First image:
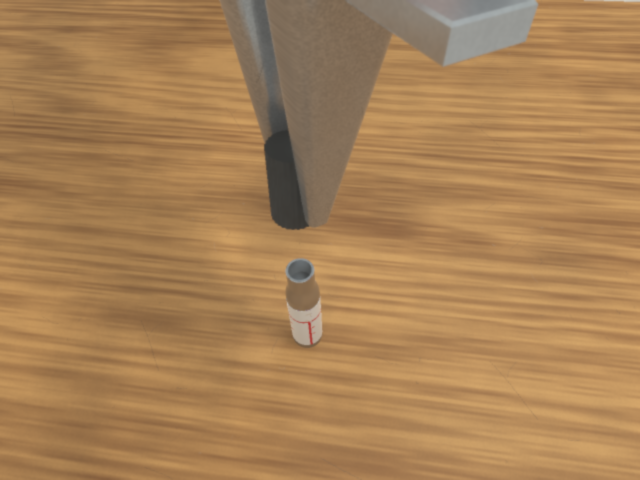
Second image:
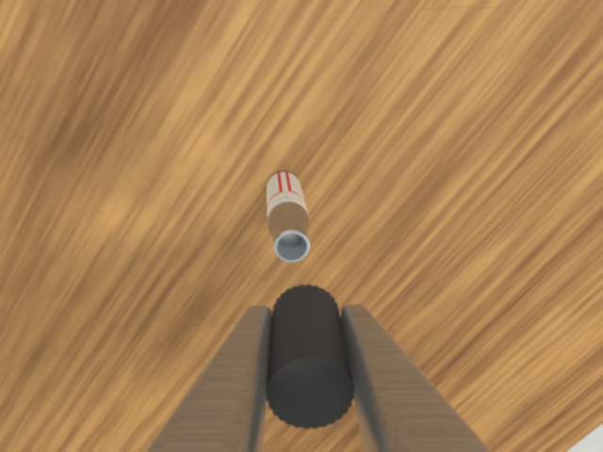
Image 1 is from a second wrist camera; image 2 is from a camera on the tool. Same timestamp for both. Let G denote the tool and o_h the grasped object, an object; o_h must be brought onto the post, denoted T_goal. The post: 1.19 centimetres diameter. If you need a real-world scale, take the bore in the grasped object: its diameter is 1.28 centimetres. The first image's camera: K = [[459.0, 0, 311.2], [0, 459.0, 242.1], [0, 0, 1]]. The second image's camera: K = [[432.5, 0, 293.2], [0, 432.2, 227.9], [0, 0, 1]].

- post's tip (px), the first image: x=299, y=269
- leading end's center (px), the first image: x=295, y=212
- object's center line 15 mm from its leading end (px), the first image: x=293, y=179
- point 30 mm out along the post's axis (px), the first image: x=294, y=224
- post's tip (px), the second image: x=292, y=247
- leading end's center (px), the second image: x=305, y=314
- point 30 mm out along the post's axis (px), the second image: x=299, y=298
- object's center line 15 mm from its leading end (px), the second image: x=307, y=351
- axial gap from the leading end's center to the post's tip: 37.6 mm
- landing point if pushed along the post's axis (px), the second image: x=294, y=245
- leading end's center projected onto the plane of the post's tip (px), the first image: x=301, y=271
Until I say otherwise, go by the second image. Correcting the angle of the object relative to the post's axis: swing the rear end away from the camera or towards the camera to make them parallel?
away
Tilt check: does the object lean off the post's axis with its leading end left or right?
right
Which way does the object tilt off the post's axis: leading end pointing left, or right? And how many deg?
3° right
